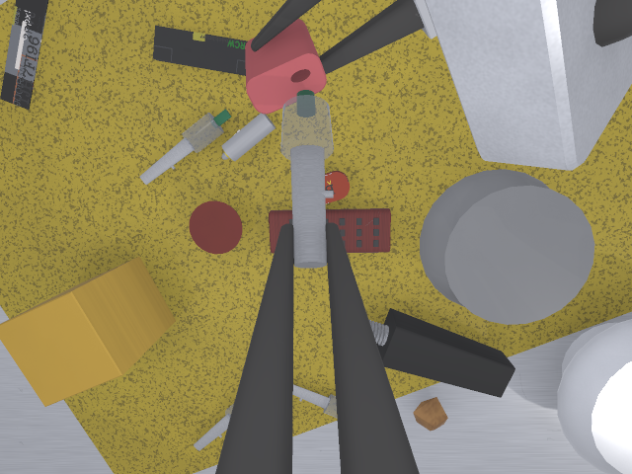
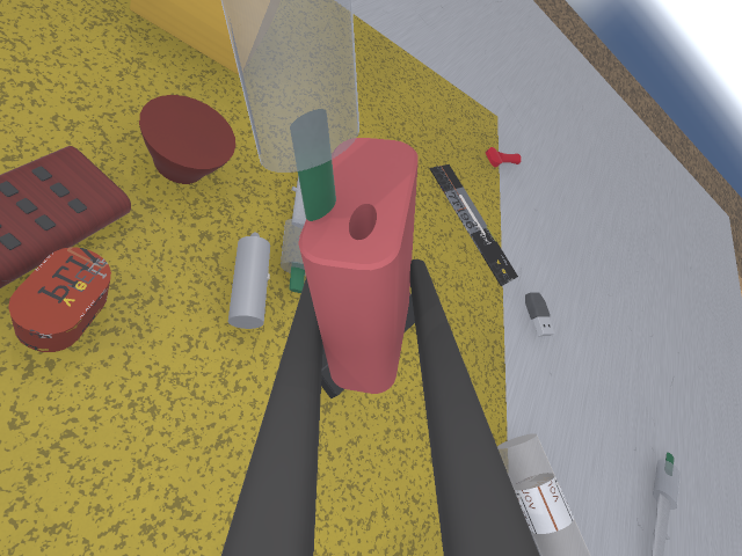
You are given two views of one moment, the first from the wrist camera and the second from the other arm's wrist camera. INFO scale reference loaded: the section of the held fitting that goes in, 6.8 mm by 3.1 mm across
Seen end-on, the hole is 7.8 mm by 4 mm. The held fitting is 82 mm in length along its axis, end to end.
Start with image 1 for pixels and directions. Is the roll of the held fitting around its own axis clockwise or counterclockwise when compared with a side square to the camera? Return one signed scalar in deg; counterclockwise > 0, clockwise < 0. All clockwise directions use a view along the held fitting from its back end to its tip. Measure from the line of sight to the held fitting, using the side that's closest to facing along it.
0

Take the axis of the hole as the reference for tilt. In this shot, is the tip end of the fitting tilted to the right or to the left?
It's tilted to the right.

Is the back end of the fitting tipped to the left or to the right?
left

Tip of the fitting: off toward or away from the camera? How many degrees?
Toward, 2°

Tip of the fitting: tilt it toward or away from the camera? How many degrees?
Away, 2°

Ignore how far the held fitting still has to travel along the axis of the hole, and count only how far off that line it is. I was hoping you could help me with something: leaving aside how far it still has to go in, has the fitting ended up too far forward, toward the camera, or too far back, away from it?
back

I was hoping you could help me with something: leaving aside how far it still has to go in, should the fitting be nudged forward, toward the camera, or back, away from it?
forward

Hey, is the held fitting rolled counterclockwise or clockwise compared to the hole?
Clockwise

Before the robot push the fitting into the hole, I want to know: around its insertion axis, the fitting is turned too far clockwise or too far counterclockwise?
Too far clockwise
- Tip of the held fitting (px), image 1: (305, 93)
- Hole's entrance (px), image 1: (300, 75)
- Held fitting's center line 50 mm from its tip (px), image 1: (308, 178)
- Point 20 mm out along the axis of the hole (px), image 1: (307, 99)
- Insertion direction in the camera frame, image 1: [-0.14, -0.70, 0.70]
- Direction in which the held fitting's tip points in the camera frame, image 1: [-0.03, -0.75, 0.66]
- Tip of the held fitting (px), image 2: (321, 209)
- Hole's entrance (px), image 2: (362, 221)
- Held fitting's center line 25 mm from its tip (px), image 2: (295, 27)
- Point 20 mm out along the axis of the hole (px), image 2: (354, 97)
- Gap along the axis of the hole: 0.8 mm
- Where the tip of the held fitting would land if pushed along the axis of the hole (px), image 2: (322, 213)
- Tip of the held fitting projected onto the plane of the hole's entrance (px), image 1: (305, 92)
